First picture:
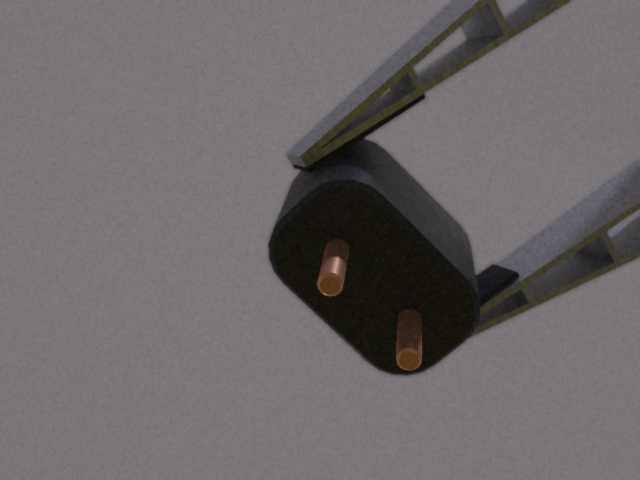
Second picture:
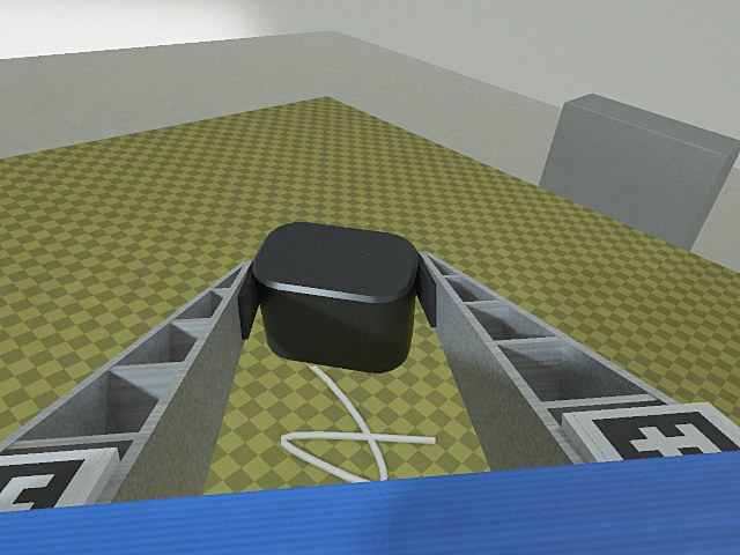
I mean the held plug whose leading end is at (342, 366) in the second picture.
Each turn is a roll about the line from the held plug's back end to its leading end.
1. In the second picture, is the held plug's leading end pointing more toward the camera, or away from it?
away
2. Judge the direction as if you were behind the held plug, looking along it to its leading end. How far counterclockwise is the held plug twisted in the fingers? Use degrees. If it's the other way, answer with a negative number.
-16
